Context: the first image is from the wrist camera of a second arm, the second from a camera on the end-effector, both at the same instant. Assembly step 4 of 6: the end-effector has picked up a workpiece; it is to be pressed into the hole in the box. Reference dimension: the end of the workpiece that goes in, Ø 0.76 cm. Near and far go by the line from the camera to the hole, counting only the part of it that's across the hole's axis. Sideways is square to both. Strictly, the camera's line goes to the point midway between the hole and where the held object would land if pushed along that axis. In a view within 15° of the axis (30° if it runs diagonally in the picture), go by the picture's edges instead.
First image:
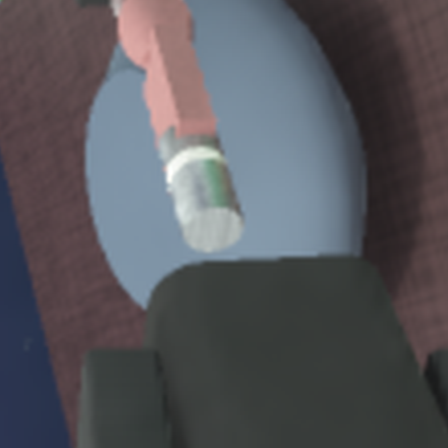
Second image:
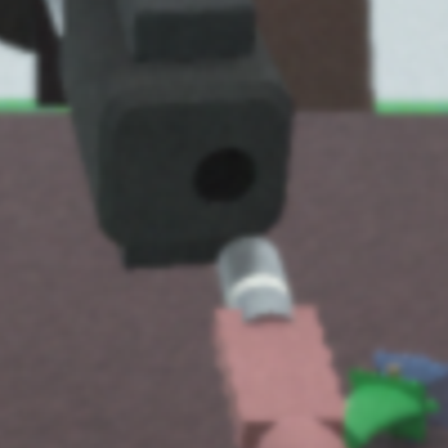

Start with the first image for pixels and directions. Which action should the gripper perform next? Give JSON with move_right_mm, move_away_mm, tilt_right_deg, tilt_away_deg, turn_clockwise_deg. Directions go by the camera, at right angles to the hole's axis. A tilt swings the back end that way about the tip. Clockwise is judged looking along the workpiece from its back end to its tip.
{"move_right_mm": -0.1, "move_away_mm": 1.5, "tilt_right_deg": -1, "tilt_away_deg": 3, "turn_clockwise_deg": 0}
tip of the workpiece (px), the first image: [213, 229]
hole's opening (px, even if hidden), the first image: [256, 365]
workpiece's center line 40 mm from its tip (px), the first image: [157, 34]
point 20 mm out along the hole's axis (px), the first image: [218, 247]
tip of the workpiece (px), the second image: [247, 262]
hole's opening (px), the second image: [225, 177]
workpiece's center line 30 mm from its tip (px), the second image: [286, 409]
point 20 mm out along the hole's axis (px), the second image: [256, 256]
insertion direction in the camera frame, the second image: [-0.11, -0.62, 0.78]
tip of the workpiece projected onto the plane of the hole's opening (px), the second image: [215, 175]
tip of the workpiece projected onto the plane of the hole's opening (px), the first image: [254, 356]
